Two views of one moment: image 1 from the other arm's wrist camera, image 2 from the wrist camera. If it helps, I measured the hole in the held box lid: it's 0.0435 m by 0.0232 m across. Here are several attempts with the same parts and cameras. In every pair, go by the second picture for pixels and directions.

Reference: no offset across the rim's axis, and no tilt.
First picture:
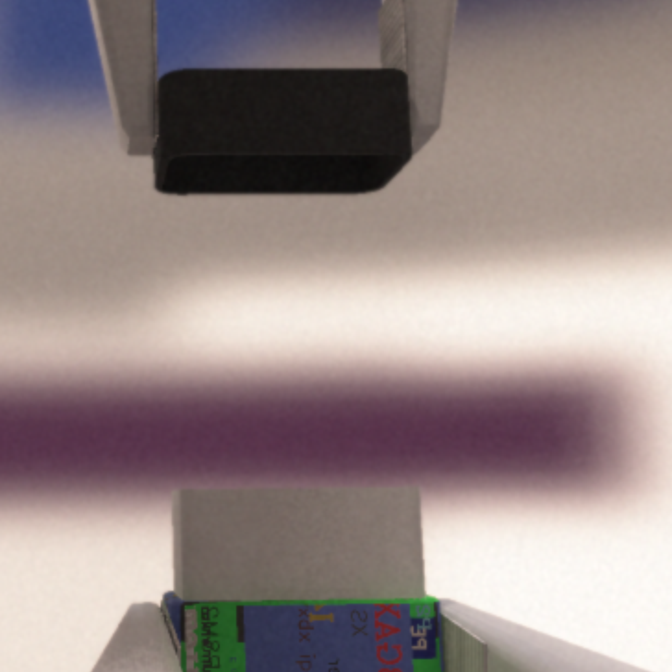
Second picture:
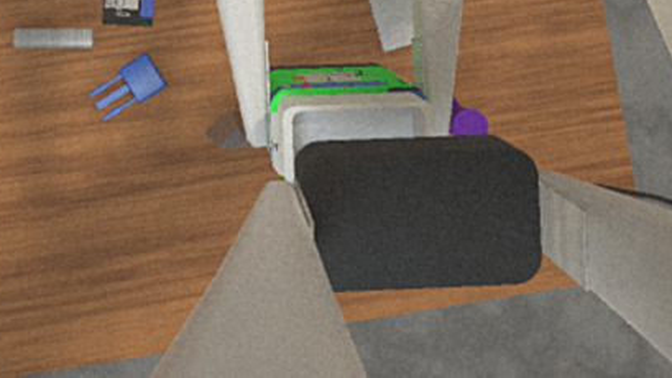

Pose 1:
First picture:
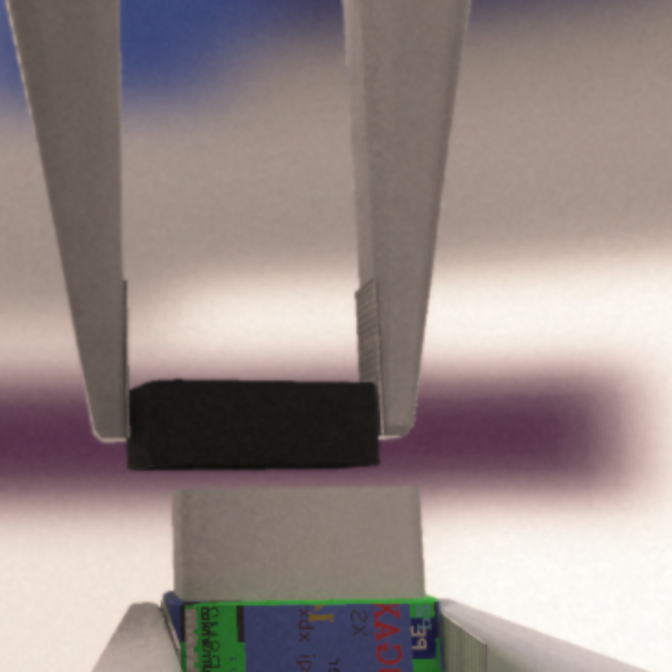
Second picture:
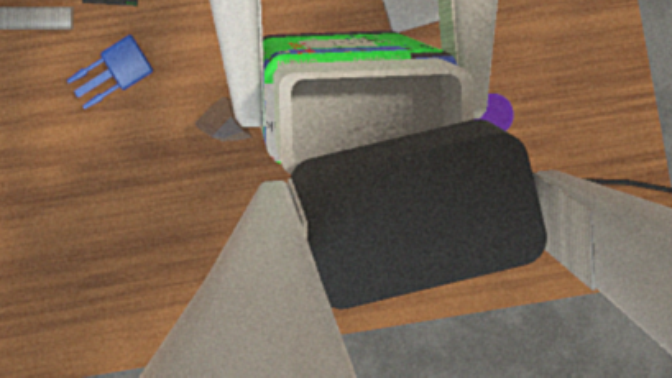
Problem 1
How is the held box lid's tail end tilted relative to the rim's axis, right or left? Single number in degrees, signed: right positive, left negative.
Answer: 0
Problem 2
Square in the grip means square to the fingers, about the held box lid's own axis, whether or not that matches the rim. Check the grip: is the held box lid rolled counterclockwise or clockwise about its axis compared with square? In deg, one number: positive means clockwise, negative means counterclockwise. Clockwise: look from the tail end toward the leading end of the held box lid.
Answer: -11
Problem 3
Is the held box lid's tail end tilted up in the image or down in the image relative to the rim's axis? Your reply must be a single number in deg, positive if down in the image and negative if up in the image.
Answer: 0
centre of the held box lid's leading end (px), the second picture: (404, 199)
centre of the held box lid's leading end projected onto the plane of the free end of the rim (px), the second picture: (400, 194)

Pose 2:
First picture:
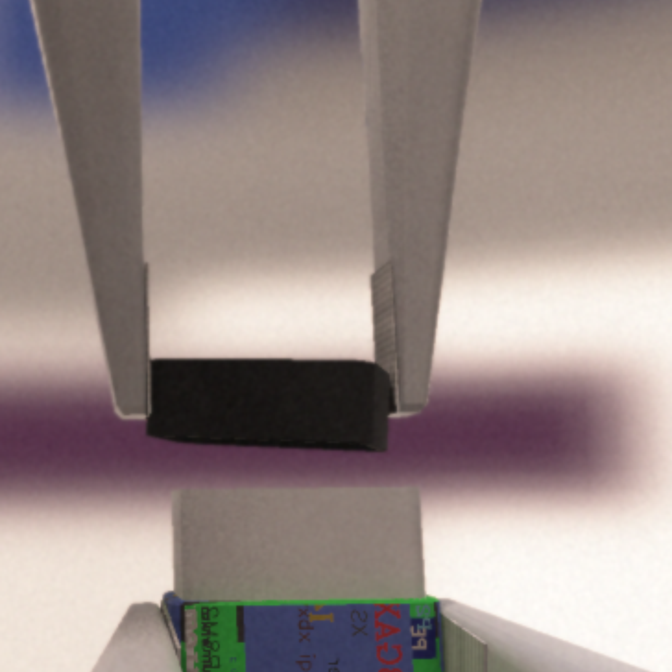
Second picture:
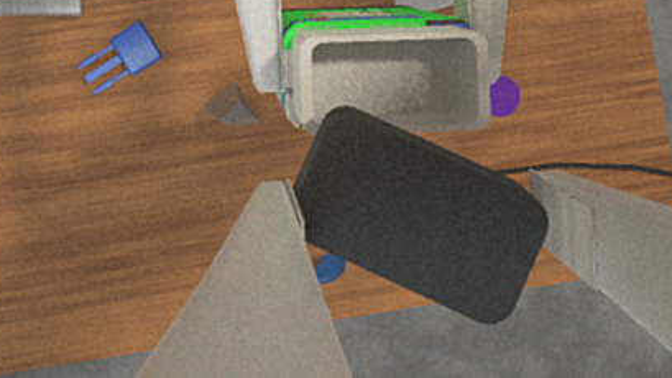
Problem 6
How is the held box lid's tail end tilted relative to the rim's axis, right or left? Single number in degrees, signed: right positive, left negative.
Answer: -5
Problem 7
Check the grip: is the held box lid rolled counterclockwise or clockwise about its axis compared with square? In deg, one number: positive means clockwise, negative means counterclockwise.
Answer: +26
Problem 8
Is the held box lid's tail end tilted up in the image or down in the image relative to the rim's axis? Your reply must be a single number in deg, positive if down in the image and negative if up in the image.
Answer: 0
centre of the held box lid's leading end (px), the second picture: (408, 199)
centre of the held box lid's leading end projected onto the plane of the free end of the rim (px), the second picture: (399, 188)

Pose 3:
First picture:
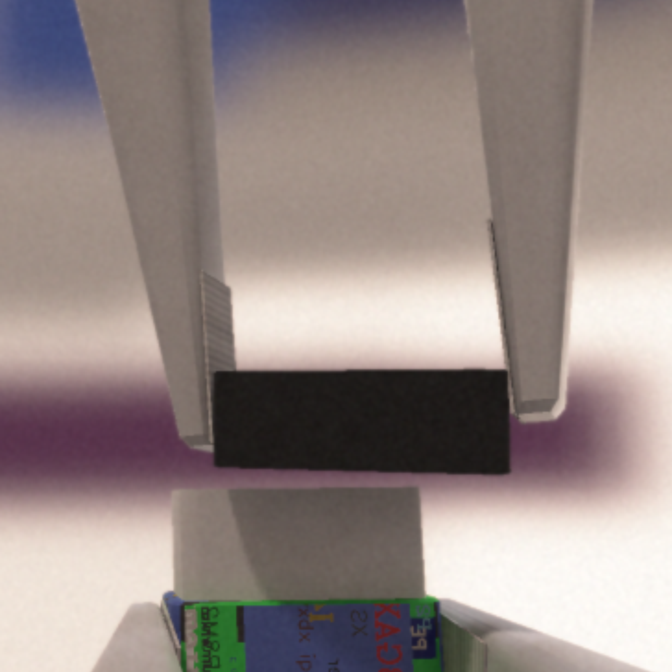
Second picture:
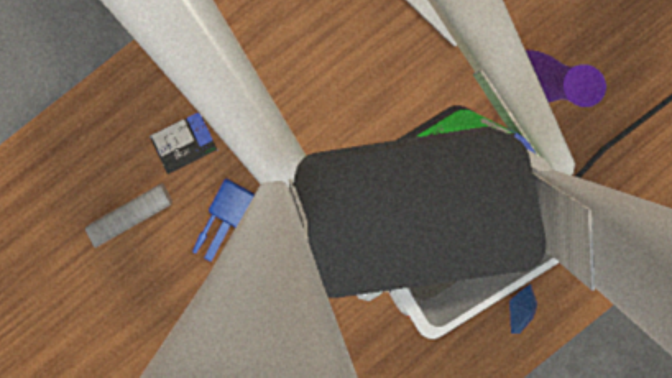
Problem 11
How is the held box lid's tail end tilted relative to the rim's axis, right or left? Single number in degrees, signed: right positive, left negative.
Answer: -3
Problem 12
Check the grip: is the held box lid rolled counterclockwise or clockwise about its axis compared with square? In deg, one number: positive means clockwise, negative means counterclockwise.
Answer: -7
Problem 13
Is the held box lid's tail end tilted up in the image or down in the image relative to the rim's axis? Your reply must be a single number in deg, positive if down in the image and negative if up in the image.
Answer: -3
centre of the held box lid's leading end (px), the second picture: (409, 202)
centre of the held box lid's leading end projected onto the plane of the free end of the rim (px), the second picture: (407, 199)

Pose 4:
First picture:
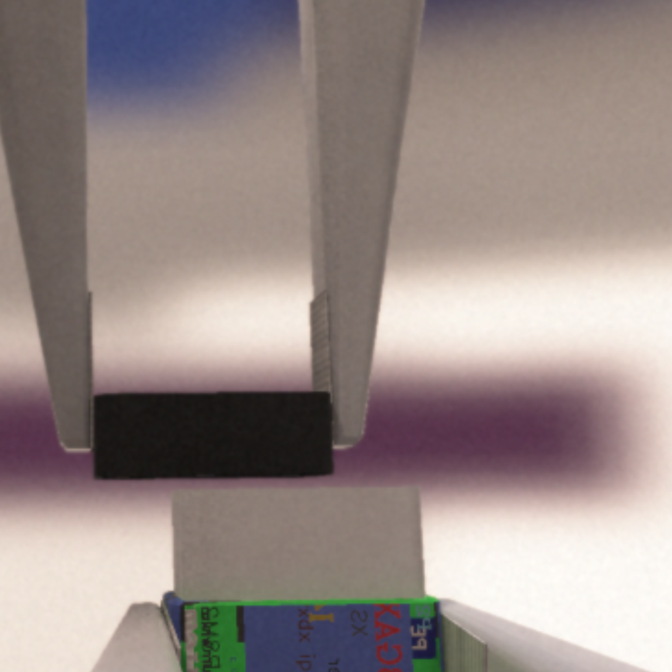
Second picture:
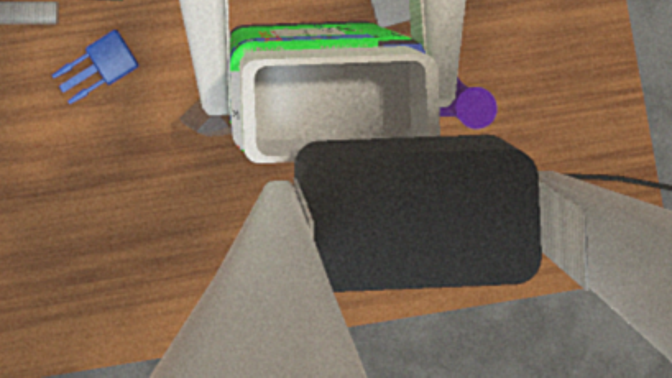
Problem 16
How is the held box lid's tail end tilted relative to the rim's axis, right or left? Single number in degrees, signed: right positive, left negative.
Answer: 0
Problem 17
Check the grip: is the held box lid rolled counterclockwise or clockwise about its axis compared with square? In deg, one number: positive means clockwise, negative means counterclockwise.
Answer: 0
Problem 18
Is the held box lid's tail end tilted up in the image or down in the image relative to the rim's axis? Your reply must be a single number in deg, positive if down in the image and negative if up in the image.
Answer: 0
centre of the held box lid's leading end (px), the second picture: (404, 199)
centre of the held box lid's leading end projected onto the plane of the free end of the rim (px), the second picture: (402, 196)

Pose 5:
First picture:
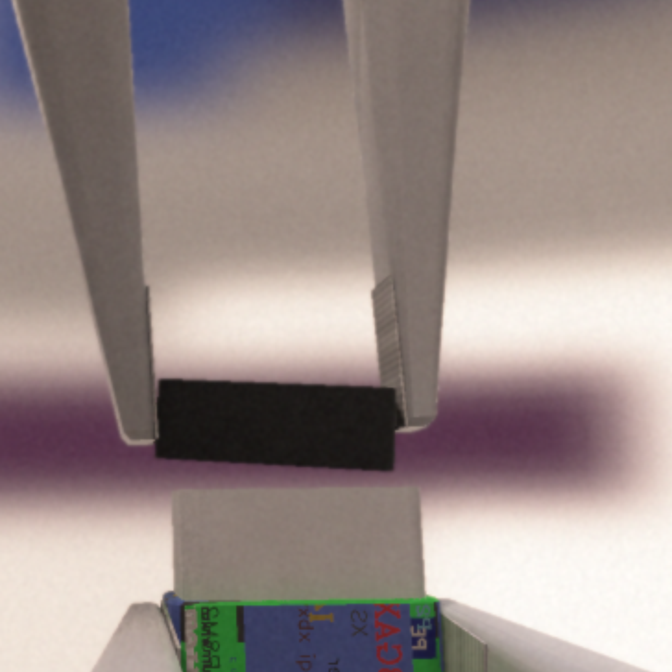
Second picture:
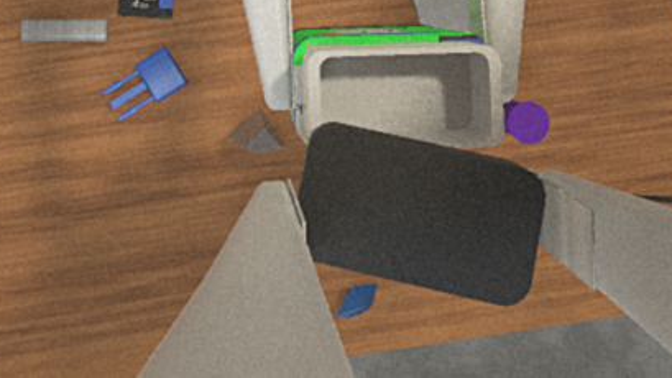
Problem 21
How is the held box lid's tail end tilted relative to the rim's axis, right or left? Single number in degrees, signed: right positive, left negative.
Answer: -4
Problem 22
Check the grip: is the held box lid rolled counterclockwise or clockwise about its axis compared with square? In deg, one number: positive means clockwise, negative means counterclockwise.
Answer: +14
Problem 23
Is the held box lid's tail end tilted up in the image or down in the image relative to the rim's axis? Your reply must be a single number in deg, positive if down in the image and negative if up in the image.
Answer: -3
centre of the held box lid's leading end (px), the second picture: (409, 202)
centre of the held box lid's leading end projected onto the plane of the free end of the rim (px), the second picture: (405, 196)
